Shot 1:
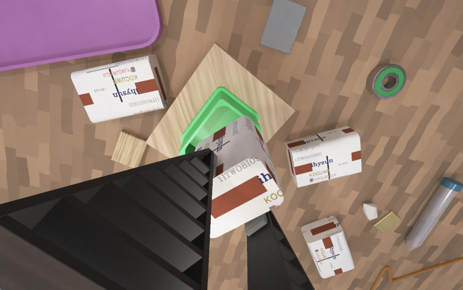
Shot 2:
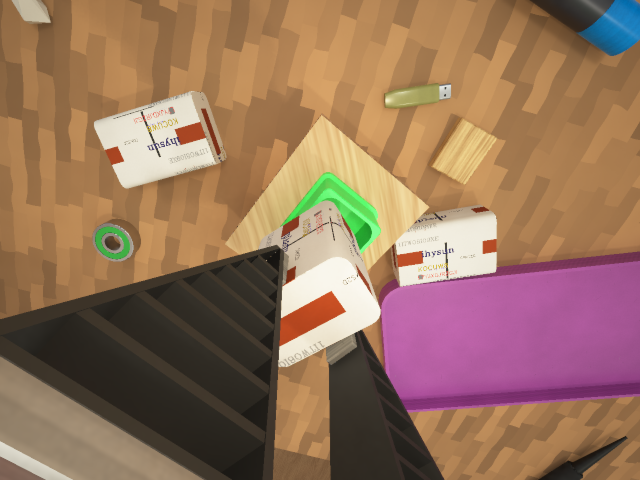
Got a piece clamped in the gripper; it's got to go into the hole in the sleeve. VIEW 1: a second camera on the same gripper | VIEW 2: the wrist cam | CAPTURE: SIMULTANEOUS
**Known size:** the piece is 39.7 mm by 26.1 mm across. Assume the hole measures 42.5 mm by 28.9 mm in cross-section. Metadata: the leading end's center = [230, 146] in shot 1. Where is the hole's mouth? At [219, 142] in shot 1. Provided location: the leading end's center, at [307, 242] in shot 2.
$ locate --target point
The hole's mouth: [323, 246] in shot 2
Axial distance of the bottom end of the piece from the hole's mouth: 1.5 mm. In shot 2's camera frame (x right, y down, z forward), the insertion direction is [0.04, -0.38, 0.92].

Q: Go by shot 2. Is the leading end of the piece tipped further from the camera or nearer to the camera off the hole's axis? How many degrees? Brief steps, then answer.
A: If it were straight, the piece would be seen about 22° from end-on
It's seen about 23° from end-on
Its back end leans 23 - 22 = 1° further from the camera, so its leading end points nearer to the camera
So: nearer, 1 degree
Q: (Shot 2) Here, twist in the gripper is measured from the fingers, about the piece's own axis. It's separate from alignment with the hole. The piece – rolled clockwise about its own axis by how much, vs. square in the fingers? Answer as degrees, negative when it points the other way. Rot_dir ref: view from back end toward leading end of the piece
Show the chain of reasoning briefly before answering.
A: Across its leading end, its midline runs from [272, 263] to [345, 220]
Square in the fingers, that would run from [277, 268] to [340, 213]
So it's rolled about 11° clockwise
So: 11
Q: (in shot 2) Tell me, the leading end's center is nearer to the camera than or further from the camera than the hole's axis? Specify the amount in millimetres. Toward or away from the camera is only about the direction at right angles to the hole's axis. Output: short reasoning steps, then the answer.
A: Shot 2: leading end at [307, 242], hole at [323, 246]
Shot 1: leading end at [230, 146], hole at [219, 142]
Let g be the gap along the axis, d the offset away from shot 2's camera, and s the offset to the right in shot 2
s ≈ -7.3 mm
In shot 2 it looks -1.8 mm out along the axis: 0.38 g + 0.92 d + 0.06 s = -1.8
In shot 1 it looks 2.8 mm out along the axis: 0.39 g - 0.92 d - 0.03 s = 2.8
Solving: g = 1.6 mm, d = -2.1 mm
So: nearer, 2.1 mm
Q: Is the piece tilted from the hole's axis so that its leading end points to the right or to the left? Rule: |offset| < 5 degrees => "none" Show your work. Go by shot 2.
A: Leading end at [307, 242]
50 mm back along its center line: [307, 301]
If it were straight, that would be at [301, 299]
The difference has a component of 7.0 px to the right
At about 3.07 px/mm, that's 7.0 / 3.07 = 2.3 mm
Its back end leans asin(2.3 / 50) = 3° that way, so its leading end points to the left
So: none
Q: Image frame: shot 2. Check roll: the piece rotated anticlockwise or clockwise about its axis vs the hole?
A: clockwise
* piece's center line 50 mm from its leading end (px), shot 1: [230, 189]
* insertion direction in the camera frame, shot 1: [-0.04, -0.41, 0.91]
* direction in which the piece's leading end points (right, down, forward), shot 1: [0.00, -0.40, 0.92]
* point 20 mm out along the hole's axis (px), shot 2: [323, 264]
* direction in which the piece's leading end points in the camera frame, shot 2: [0.00, -0.40, 0.92]
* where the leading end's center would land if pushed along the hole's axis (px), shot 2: [307, 241]
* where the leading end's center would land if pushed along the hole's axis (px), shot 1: [230, 145]
